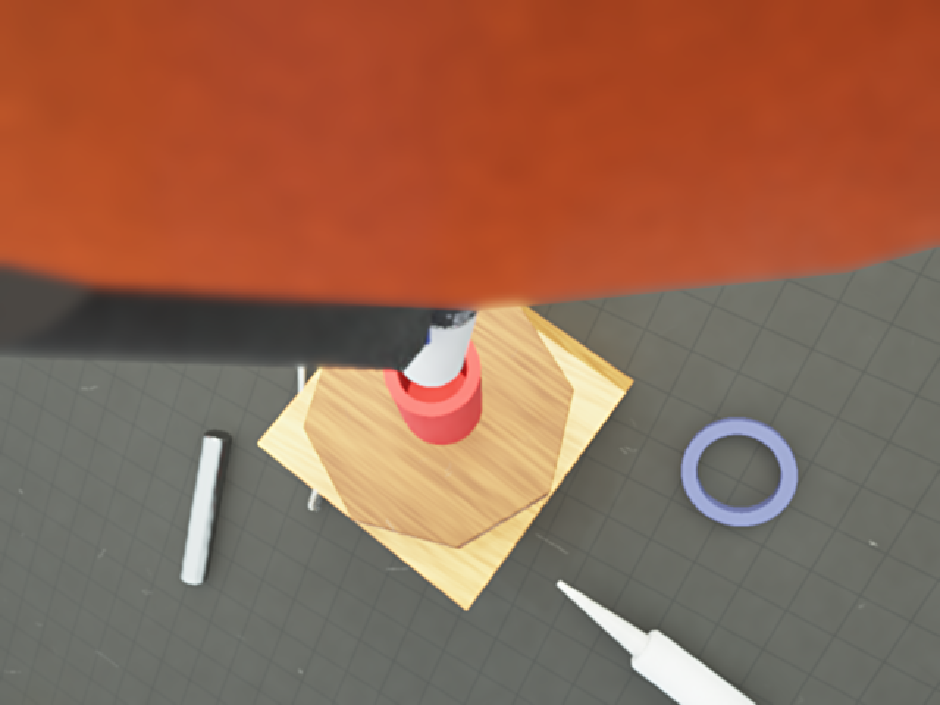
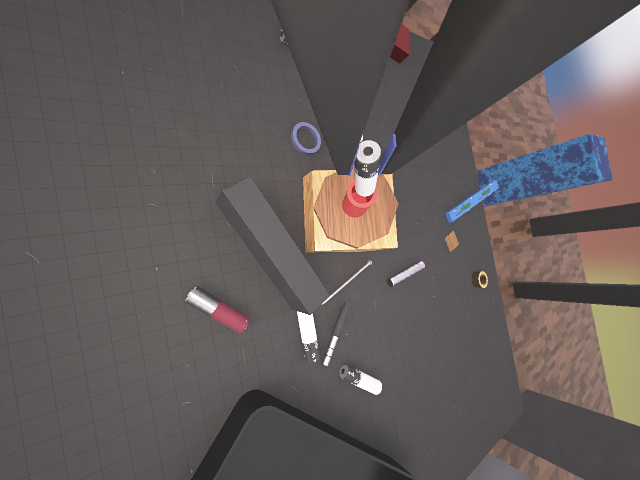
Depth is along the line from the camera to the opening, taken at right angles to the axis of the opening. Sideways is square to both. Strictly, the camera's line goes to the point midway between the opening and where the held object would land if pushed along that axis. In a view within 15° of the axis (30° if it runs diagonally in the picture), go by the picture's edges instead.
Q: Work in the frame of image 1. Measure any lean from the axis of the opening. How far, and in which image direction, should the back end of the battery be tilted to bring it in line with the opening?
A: 9.1° to the left
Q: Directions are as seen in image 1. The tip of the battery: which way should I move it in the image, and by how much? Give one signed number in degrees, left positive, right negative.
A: -9.1°
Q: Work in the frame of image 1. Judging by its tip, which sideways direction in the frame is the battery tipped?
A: Left
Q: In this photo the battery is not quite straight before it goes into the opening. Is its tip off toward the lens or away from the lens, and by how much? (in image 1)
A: Toward the lens, 2.4°
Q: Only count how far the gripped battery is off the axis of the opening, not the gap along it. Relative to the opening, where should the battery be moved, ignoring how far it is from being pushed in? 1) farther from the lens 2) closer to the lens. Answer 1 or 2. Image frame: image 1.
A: 1
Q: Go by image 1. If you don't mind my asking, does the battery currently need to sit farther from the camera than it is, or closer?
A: farther
